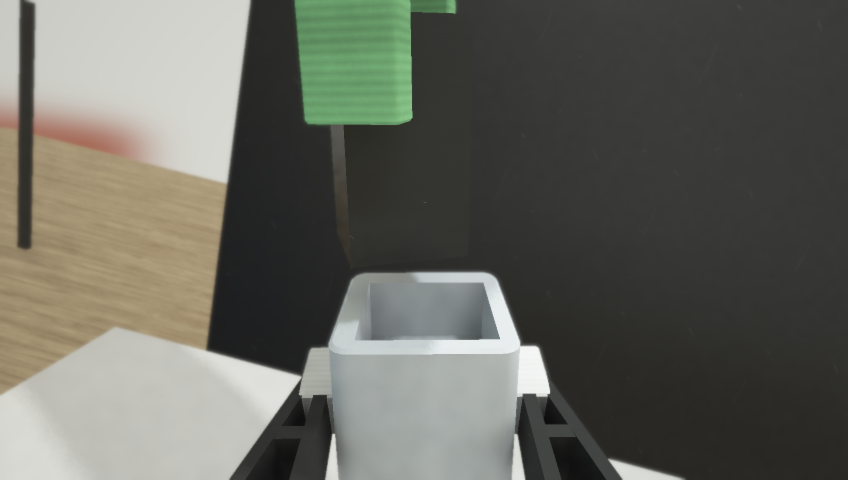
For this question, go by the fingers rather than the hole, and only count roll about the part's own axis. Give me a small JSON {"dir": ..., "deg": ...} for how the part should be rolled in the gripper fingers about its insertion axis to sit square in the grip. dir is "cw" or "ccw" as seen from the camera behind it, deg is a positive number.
{"dir": "cw", "deg": 29}

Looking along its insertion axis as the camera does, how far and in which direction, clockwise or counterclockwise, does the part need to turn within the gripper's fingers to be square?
It needs to turn 29° clockwise in the fingers.

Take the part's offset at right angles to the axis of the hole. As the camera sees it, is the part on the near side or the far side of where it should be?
the far side

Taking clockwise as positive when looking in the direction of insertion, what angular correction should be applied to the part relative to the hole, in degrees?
16°

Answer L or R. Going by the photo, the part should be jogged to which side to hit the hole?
R
